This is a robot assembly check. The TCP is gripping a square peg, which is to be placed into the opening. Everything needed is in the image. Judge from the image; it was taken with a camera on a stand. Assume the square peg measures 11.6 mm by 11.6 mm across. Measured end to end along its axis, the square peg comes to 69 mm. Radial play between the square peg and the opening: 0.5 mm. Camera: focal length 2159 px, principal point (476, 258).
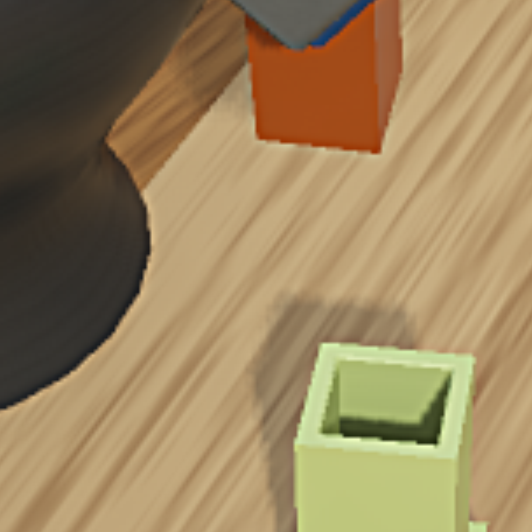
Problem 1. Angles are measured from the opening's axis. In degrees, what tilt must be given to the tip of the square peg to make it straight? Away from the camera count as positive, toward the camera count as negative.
-10.6°
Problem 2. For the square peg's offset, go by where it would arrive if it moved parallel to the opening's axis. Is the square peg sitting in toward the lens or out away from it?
in
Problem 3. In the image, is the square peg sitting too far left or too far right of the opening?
Left
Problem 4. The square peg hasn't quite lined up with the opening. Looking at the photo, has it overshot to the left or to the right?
It has overshot to the left.
